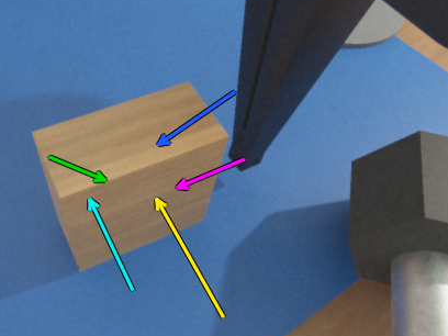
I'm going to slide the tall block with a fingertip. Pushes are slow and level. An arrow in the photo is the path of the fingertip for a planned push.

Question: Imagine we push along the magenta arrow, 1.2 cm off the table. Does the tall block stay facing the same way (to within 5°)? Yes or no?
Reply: Yes
